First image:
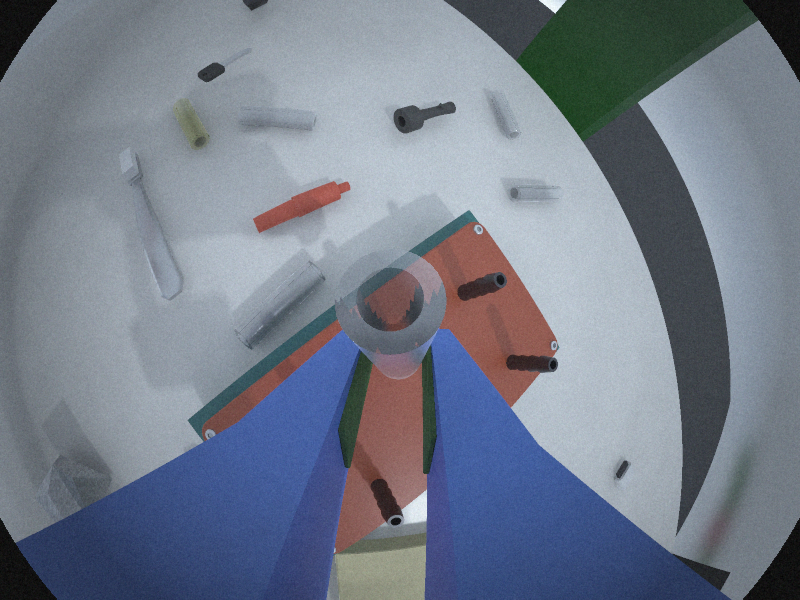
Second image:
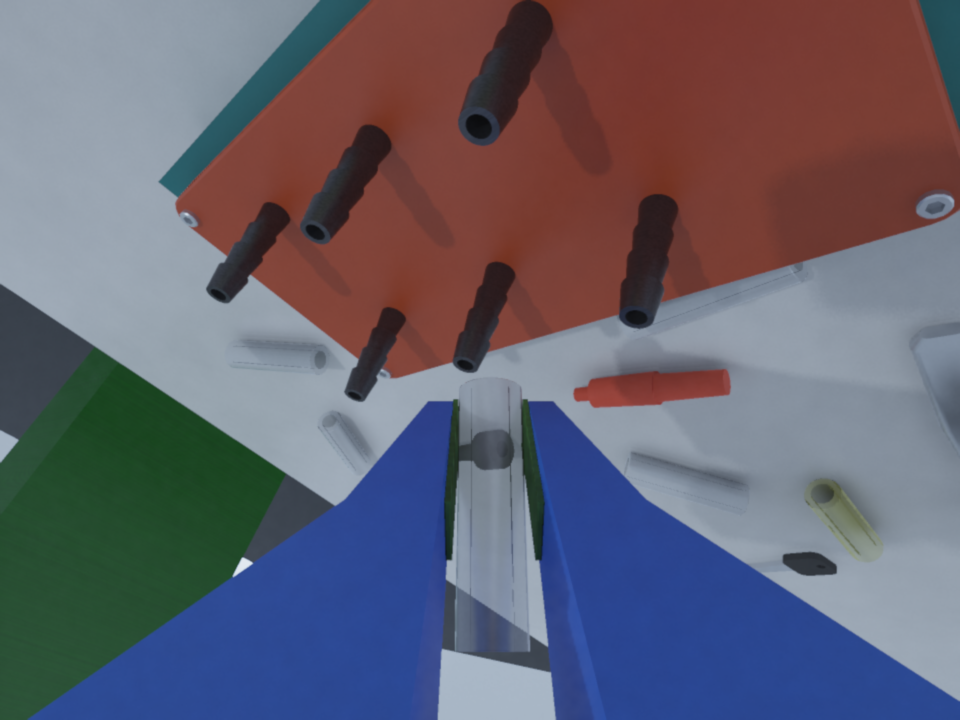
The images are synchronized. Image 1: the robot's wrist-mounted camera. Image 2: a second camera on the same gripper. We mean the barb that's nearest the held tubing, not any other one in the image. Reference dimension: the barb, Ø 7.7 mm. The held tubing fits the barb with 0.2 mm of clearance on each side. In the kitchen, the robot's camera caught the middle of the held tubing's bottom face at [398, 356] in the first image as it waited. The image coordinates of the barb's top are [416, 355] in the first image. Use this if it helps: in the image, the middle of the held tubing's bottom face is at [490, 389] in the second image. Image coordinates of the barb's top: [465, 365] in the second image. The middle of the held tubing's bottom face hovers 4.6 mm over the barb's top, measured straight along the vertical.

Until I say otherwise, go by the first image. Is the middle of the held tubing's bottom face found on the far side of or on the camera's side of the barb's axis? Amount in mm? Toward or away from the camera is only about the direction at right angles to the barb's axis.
camera's side, 7 mm
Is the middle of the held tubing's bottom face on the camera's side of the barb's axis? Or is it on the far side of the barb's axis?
camera's side
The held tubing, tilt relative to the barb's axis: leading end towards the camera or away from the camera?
away
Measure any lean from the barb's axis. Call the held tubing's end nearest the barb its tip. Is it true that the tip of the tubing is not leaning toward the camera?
Yes
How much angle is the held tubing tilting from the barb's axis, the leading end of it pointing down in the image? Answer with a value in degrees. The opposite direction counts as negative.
8
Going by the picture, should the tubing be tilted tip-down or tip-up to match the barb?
tip-up
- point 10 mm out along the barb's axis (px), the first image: [427, 357]
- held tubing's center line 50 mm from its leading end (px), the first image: [390, 300]
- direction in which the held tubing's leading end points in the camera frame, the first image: [0.01, 0.33, 0.94]
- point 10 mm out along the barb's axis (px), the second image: [450, 402]
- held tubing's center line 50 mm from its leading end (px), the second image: [492, 646]
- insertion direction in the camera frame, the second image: [0.29, -0.79, 0.54]
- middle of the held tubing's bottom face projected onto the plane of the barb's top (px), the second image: [496, 372]
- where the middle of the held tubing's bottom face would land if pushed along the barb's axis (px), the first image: [394, 355]
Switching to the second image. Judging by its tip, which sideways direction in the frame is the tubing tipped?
Left
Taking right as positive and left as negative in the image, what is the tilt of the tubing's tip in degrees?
-18°
